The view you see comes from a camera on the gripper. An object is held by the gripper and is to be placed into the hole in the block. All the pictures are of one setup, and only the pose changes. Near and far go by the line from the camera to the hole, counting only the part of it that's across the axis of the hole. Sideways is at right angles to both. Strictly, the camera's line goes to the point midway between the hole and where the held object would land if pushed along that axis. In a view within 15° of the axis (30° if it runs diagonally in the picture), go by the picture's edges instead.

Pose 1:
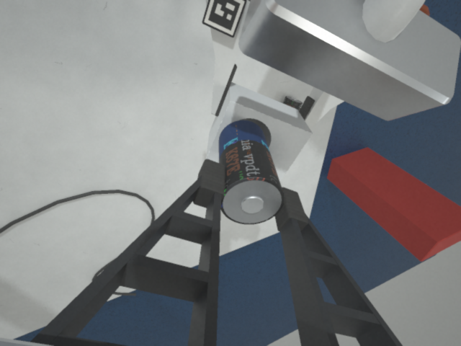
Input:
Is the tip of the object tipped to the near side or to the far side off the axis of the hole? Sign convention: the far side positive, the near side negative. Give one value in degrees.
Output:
-1.3

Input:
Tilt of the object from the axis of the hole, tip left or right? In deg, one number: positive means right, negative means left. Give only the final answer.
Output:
-1.6

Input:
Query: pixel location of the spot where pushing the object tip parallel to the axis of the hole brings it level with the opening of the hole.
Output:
[241, 140]

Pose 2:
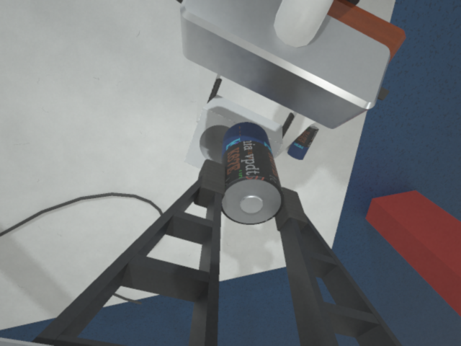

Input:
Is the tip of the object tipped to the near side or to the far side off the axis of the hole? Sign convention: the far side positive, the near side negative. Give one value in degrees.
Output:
-2.0

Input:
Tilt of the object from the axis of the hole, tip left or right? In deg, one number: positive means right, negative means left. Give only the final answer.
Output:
-11.4

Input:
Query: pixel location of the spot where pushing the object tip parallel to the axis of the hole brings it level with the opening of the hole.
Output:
[246, 140]

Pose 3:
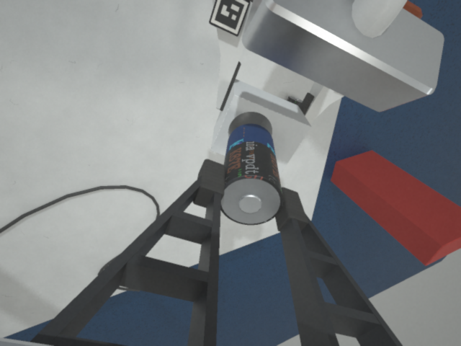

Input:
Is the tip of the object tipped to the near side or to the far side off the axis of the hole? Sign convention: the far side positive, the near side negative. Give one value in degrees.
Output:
+2.0

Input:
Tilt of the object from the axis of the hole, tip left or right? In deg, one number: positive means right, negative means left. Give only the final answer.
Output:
+3.4

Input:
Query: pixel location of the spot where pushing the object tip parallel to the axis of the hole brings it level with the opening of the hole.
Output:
[249, 135]

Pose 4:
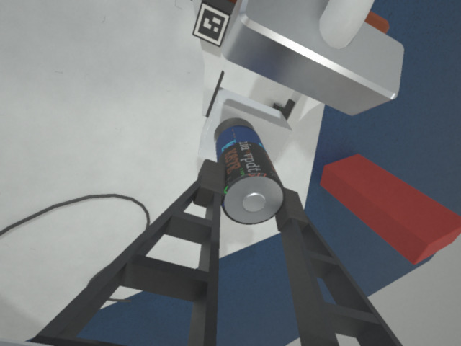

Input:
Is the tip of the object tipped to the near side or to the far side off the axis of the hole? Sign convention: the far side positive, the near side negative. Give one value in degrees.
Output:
+1.4

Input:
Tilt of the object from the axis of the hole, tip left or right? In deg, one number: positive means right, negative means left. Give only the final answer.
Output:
-3.3

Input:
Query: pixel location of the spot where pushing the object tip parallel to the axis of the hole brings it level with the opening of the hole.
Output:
[236, 134]

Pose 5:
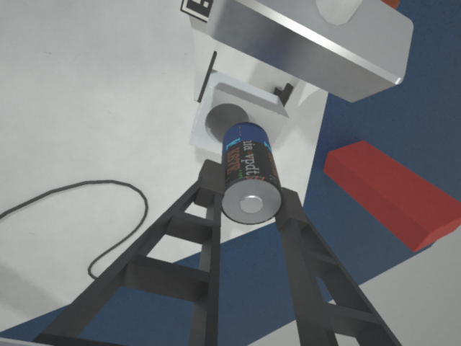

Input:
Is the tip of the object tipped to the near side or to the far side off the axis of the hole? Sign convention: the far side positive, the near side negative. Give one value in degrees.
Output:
+2.1

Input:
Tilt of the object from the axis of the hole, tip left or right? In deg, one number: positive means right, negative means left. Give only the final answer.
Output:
+1.4

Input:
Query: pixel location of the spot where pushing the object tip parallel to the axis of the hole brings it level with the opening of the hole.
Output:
[244, 133]

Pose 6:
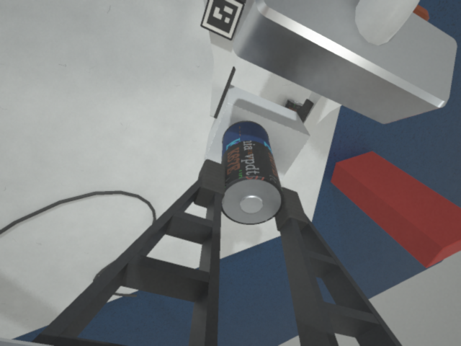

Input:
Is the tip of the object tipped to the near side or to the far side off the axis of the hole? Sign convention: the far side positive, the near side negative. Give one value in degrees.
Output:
0.0

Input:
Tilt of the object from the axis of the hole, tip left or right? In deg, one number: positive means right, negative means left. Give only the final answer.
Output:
0.0

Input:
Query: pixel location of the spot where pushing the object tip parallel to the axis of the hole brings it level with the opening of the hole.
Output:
[245, 142]

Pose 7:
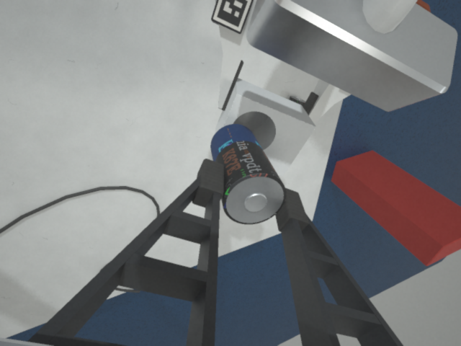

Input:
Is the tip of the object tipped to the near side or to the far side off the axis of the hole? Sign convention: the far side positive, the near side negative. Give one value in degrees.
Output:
+1.1

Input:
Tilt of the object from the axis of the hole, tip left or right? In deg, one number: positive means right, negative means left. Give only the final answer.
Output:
-10.0

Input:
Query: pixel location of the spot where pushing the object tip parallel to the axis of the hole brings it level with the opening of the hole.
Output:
[233, 138]

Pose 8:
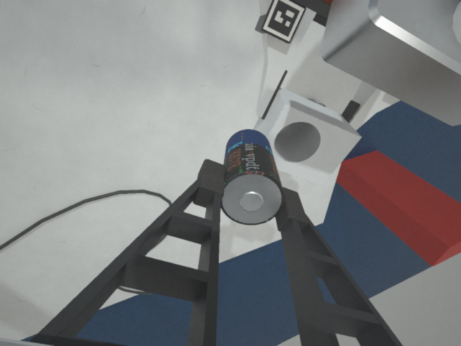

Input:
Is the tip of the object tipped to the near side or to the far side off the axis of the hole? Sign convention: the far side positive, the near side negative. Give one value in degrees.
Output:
+7.3

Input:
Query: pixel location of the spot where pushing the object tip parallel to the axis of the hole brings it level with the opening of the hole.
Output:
[247, 147]
